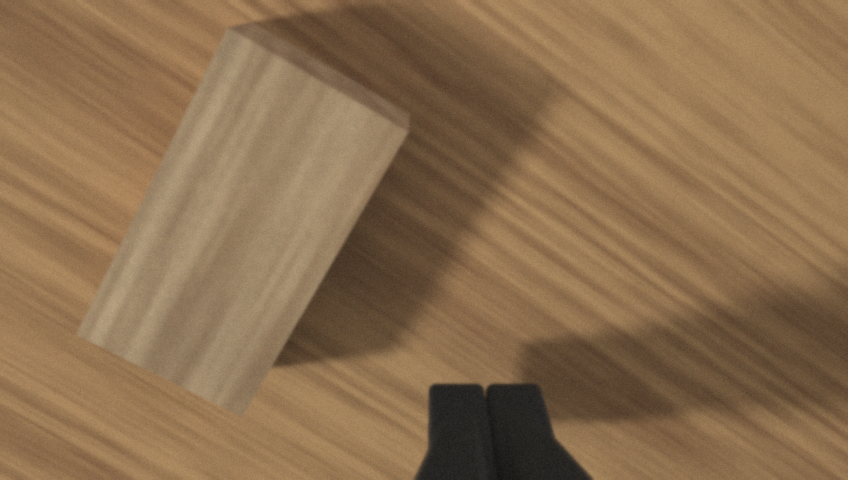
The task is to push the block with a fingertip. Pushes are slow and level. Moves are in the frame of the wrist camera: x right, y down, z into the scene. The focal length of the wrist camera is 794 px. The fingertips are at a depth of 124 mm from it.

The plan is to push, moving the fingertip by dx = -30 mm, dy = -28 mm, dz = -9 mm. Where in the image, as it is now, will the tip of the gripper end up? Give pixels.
[277, 246]

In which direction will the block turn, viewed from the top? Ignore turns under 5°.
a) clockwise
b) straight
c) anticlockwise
b
